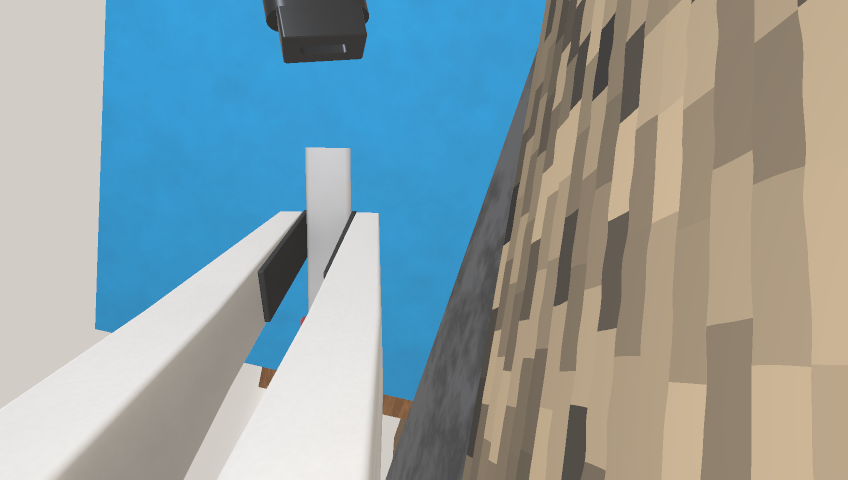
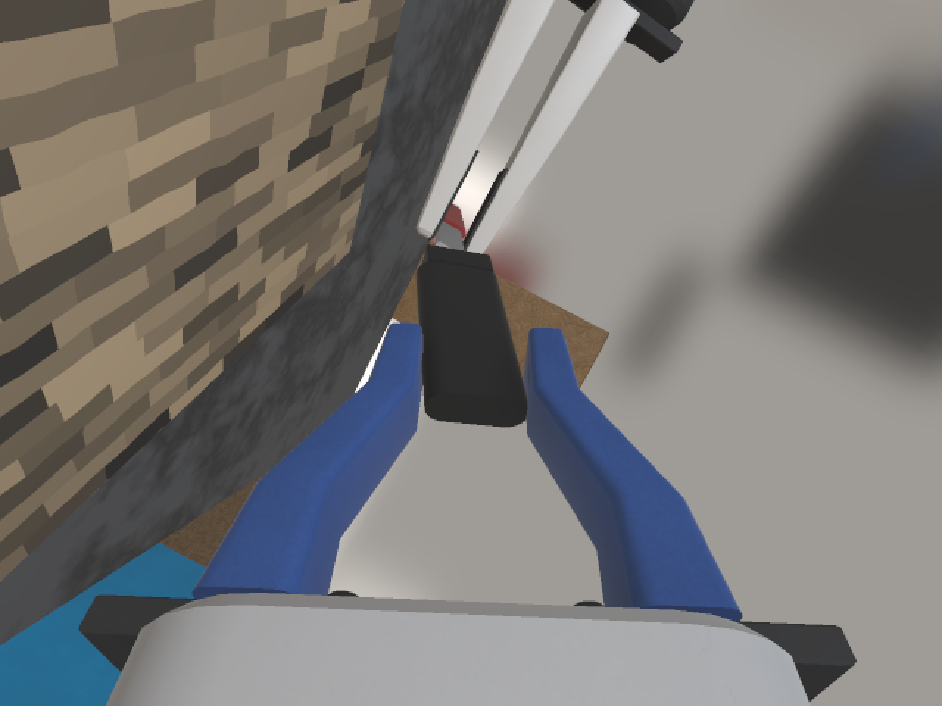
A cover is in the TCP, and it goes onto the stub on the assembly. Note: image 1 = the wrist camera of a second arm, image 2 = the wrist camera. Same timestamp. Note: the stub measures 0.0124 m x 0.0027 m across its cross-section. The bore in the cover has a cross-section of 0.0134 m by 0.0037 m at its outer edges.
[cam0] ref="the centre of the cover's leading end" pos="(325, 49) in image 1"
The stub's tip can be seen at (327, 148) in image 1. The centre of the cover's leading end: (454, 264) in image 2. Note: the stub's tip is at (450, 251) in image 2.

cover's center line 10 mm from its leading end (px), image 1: (318, 14)
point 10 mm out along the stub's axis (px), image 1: (327, 110)
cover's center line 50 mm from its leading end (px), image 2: (471, 369)
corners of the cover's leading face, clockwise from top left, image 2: (426, 243), (490, 254), (480, 283), (419, 273)
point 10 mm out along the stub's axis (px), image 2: (451, 257)
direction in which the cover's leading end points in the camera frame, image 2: [-0.11, -0.68, 0.72]
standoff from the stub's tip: 25.3 mm
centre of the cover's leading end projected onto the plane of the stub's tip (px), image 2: (453, 247)
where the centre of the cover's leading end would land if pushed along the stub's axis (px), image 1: (326, 147)
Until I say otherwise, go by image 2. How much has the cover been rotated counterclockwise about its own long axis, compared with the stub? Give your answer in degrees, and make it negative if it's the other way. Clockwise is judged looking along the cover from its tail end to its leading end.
16
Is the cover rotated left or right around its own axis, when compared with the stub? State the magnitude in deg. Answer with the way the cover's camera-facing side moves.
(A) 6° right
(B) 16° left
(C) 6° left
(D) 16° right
B
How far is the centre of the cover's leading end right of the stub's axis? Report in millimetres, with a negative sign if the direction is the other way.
0.9
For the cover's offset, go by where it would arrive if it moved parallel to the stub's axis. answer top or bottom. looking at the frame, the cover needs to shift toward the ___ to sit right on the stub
bottom
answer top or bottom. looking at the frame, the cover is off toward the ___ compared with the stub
top
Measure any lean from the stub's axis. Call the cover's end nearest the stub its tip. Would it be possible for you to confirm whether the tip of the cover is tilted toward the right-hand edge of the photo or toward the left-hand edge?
It is tilted toward the left-hand edge.
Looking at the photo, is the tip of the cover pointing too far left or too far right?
It's pointing too far left.
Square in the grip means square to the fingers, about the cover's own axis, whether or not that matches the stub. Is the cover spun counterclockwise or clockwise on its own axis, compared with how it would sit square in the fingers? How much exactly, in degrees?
clockwise, 14°
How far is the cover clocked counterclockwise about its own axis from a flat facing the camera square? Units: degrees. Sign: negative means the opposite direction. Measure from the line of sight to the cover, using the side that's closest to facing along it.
-22
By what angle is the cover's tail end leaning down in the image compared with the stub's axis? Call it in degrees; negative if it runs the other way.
20
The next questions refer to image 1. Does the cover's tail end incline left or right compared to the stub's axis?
left
